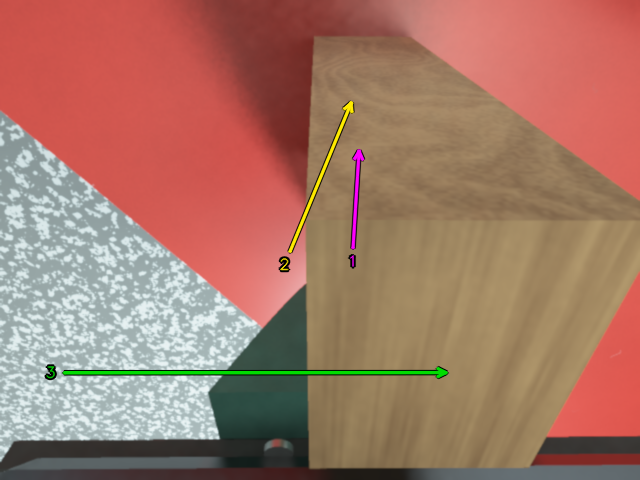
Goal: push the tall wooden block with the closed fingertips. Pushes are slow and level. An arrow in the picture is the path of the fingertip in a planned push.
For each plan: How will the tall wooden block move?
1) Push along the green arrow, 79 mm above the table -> It starts to tip over.
